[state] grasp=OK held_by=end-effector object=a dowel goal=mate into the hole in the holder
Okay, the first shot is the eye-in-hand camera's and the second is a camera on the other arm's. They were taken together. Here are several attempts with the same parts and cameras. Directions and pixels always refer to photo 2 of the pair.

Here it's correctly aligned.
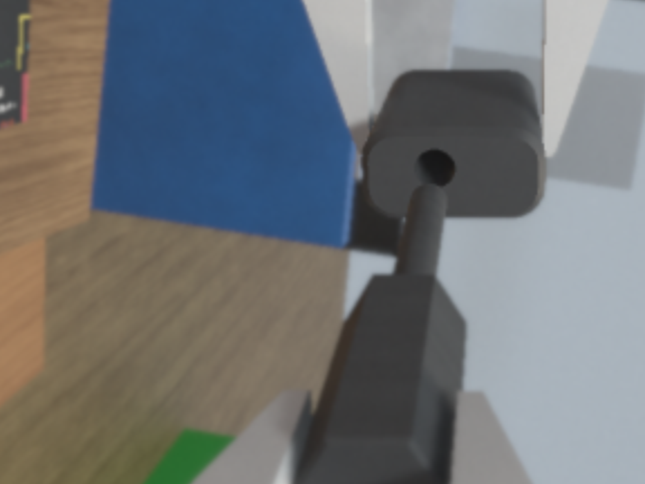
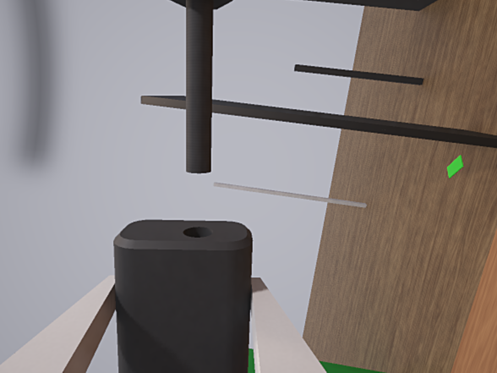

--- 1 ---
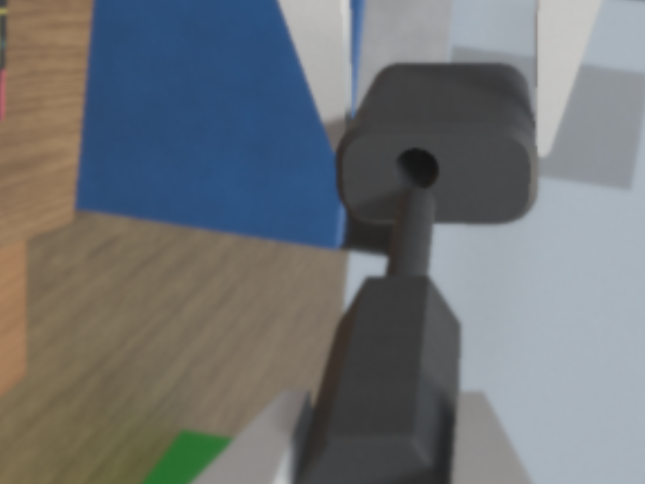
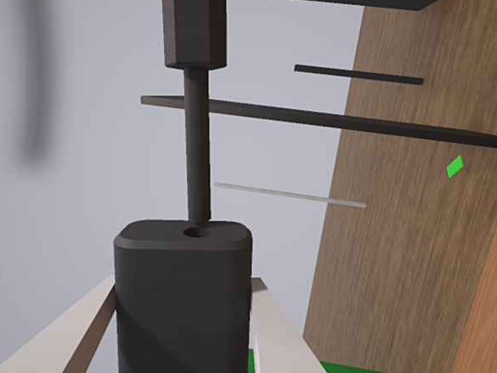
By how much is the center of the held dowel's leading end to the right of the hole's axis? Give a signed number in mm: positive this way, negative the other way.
+0.4
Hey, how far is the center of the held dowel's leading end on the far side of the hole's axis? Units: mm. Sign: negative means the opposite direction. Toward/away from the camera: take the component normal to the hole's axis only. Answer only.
+5.6
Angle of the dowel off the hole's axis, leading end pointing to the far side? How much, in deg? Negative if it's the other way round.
0
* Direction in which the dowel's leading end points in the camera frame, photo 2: [0.00, 0.98, 0.18]
